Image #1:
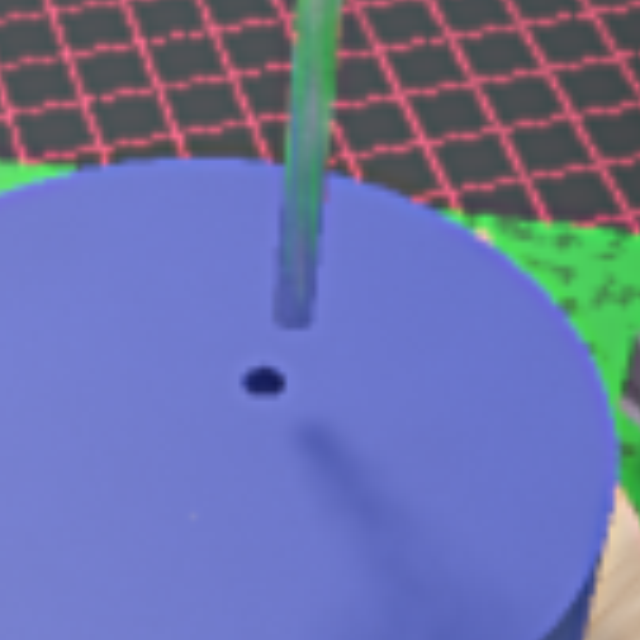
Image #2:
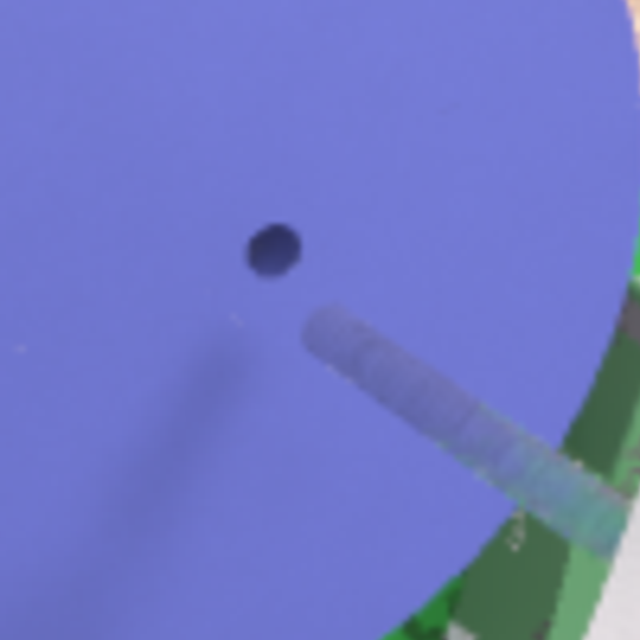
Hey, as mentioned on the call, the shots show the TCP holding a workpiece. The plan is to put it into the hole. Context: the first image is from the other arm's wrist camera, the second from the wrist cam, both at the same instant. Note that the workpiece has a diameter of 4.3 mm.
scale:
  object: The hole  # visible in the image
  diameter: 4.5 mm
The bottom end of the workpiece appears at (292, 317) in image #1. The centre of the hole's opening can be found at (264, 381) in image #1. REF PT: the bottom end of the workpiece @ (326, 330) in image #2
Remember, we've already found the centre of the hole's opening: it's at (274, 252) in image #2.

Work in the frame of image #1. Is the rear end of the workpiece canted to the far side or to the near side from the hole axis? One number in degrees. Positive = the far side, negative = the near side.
5
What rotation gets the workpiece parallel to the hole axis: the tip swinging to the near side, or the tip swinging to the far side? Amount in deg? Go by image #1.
Far side, 5°
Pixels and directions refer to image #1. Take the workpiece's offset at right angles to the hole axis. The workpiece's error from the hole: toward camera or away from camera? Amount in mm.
Toward camera, 1 mm.
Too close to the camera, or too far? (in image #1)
Too close.
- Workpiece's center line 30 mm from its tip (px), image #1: (316, 47)
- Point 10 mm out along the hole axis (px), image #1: (266, 309)
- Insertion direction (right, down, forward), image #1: [0.02, 0.56, 0.83]
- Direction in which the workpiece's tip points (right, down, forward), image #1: [-0.03, 0.64, 0.77]
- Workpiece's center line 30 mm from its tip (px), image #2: (540, 479)
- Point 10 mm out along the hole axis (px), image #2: (321, 296)
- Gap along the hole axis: 1.0 cm
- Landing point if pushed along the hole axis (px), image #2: (279, 285)
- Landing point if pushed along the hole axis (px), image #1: (289, 388)
